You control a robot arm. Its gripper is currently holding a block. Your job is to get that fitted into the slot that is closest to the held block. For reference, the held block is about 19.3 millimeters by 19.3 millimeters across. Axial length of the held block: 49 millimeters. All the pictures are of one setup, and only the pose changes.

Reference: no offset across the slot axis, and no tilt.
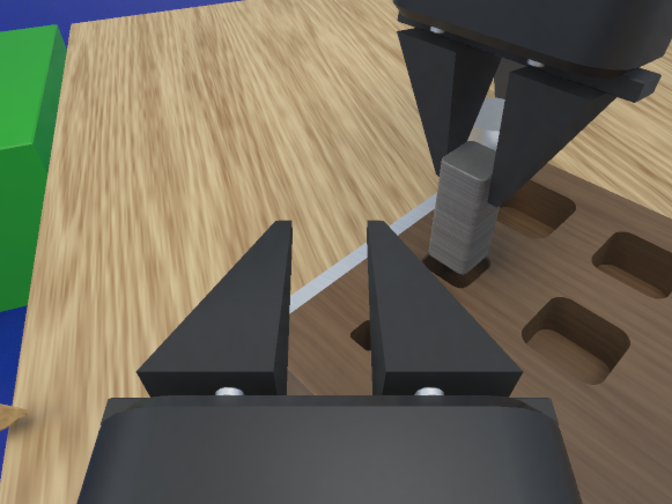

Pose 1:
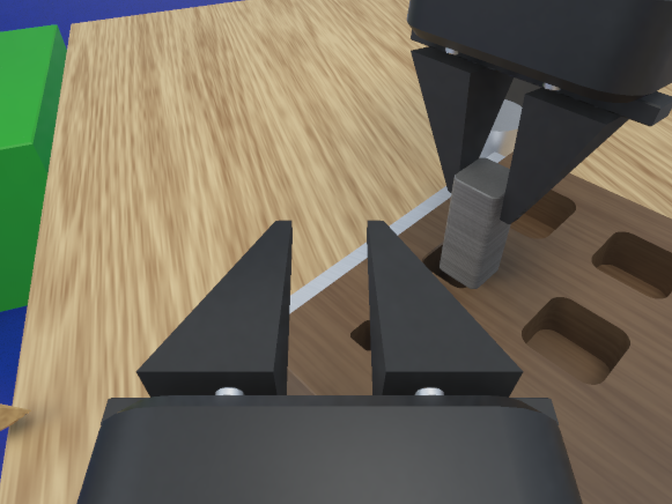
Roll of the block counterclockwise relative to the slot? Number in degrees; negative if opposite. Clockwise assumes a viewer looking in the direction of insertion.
0
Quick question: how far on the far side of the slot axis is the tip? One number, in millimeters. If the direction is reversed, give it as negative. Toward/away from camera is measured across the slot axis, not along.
-2
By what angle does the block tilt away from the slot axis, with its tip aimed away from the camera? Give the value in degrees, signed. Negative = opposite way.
0

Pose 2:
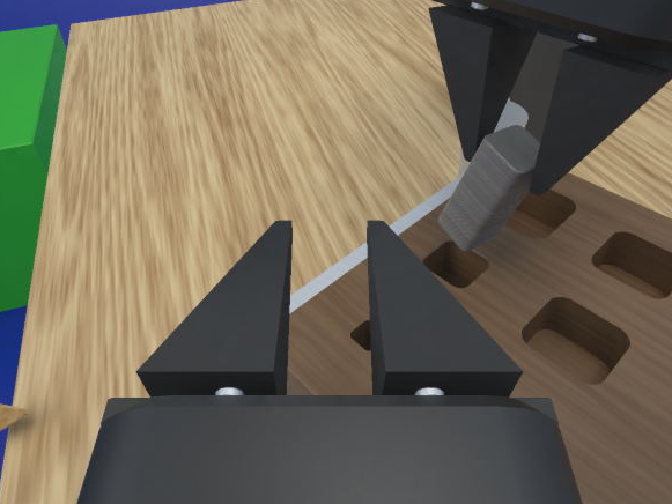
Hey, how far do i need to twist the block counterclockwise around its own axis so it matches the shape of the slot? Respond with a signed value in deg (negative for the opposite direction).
10
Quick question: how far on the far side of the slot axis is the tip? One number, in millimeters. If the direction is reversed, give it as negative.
6
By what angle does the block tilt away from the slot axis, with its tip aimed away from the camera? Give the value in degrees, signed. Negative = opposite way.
7
